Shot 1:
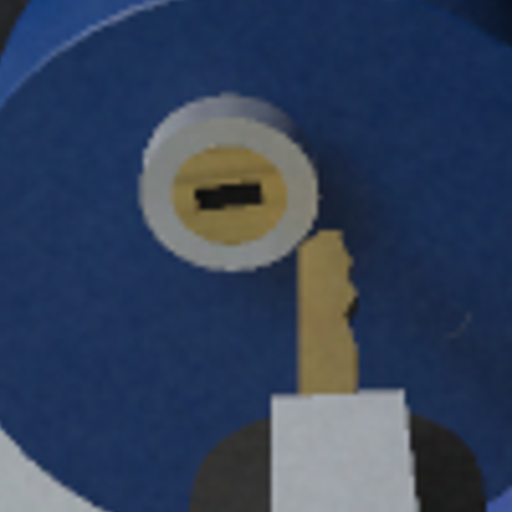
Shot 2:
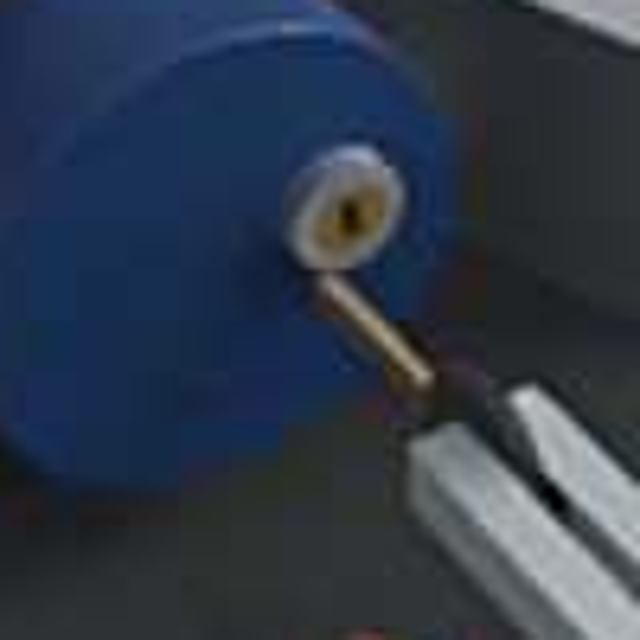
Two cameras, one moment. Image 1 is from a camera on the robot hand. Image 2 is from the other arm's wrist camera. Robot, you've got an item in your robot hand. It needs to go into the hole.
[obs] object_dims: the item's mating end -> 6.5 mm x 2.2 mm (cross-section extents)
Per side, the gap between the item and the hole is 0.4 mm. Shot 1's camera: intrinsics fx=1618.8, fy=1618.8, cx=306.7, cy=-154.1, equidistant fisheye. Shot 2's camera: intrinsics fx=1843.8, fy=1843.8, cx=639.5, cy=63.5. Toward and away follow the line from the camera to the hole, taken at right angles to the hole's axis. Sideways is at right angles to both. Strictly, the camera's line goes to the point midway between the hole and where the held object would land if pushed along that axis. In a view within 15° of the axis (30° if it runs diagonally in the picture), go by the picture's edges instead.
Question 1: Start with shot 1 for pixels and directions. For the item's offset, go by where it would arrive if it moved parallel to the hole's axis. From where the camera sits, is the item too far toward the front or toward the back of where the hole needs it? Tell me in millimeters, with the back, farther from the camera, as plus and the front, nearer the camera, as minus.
+5.0 mm
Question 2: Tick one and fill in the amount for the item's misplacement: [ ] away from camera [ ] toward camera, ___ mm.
Away from camera, 5.0 mm
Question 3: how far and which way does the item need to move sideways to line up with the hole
11.2 mm left
